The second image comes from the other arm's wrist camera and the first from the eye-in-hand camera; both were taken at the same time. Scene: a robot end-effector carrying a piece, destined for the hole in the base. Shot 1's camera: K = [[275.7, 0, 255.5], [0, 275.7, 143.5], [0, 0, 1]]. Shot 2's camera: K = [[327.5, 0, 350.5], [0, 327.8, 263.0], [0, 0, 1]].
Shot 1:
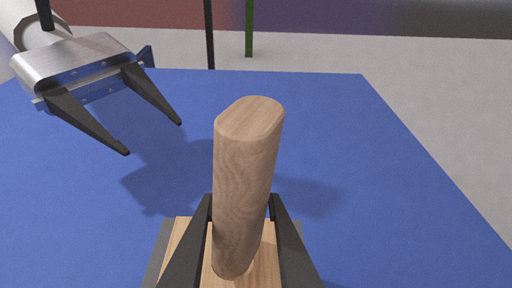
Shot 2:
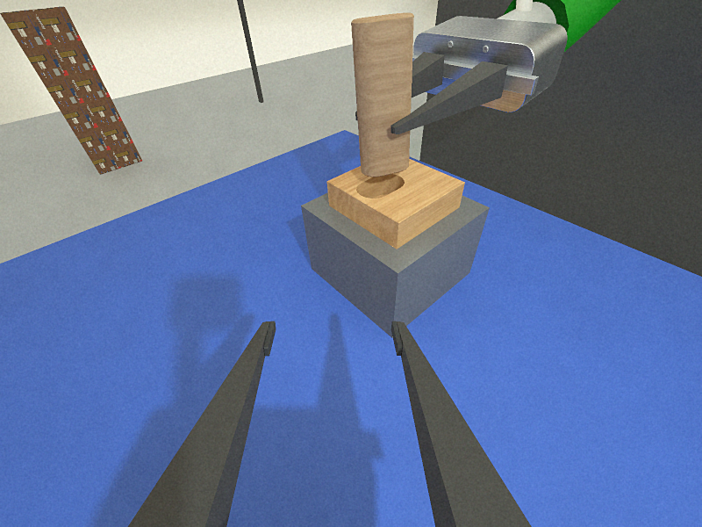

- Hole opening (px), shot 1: [233, 249]
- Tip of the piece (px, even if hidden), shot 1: [236, 249]
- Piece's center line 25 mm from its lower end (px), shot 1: [239, 226]
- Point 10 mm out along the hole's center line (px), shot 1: [233, 240]
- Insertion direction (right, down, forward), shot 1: [-0.03, 0.81, 0.59]
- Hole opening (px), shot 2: [380, 185]
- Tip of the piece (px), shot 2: [385, 169]
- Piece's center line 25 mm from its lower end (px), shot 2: [384, 139]
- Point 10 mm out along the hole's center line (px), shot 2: [380, 174]
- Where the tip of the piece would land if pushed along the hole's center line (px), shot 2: [384, 180]
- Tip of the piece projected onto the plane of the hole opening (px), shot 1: [237, 259]
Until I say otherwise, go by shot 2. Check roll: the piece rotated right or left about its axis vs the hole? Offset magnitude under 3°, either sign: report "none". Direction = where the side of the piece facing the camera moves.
Left
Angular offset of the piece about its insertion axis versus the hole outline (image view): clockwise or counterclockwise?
clockwise
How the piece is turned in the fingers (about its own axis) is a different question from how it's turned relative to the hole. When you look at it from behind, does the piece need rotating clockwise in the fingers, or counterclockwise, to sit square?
counterclockwise
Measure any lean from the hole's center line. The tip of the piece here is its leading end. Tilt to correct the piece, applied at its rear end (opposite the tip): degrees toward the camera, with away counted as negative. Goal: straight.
3°
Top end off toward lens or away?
away
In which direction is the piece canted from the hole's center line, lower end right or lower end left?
Right
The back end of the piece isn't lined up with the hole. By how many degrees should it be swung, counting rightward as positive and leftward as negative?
+3°
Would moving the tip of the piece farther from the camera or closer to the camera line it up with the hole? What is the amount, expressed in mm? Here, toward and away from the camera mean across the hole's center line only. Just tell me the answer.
7.7 mm closer
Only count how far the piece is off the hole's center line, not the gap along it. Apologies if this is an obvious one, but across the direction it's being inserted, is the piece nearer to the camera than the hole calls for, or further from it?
further
